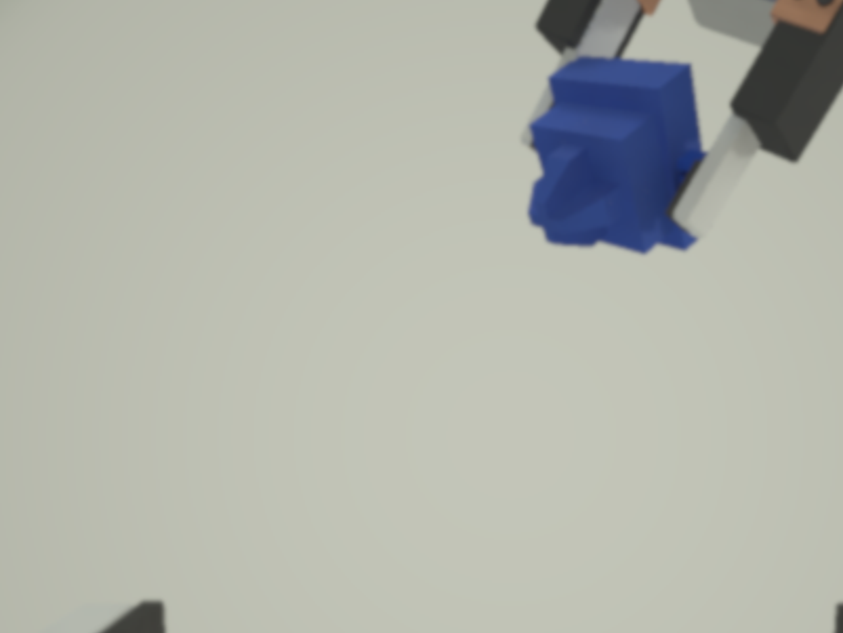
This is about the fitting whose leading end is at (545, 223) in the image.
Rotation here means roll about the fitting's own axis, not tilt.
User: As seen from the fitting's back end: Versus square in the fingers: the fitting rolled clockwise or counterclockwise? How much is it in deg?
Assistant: clockwise, 15°

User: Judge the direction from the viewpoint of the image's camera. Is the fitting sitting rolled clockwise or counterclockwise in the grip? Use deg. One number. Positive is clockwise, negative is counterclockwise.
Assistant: -15

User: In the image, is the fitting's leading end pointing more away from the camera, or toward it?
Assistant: toward
